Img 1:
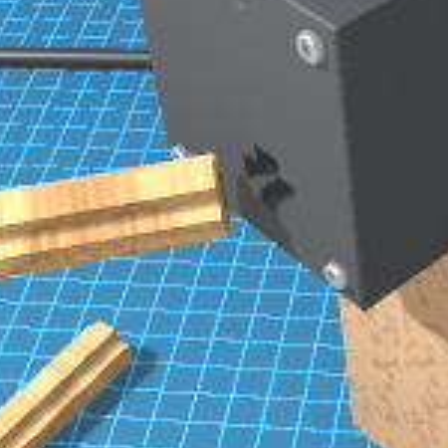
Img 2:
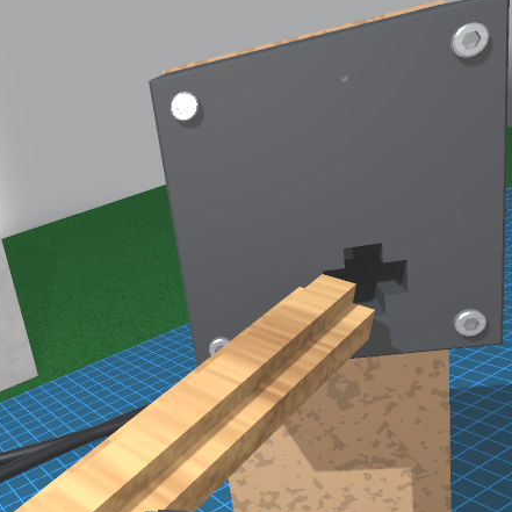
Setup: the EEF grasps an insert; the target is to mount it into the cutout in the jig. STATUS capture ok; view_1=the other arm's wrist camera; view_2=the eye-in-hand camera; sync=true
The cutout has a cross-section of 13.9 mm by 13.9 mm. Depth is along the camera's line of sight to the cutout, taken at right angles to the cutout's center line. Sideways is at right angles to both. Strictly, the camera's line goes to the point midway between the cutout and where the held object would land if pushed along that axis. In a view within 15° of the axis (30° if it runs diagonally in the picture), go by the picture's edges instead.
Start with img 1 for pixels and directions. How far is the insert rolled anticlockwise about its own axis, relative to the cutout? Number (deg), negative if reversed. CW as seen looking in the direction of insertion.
-13

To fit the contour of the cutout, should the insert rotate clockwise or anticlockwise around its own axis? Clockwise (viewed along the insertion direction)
anticlockwise

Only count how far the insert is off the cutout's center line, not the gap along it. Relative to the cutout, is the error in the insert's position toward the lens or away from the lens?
Away from the lens

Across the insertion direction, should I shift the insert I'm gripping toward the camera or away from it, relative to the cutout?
I should shift it toward the camera.

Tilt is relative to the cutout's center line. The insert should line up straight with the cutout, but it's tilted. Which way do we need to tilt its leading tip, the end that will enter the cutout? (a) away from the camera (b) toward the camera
a

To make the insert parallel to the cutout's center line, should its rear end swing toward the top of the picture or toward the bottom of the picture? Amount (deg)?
22° down
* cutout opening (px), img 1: (270, 183)
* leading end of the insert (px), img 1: (223, 194)
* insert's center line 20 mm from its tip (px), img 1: (106, 215)
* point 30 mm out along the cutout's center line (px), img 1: (124, 274)
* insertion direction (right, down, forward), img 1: [0.72, -0.50, 0.48]
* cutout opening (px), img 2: (364, 281)
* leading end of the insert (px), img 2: (335, 310)
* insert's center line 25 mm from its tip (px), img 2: (259, 377)
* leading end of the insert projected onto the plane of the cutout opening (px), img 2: (330, 299)
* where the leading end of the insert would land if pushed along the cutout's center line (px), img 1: (250, 178)

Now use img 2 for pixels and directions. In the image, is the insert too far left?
Yes

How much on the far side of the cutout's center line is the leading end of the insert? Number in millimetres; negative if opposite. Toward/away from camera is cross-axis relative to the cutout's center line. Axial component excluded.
1
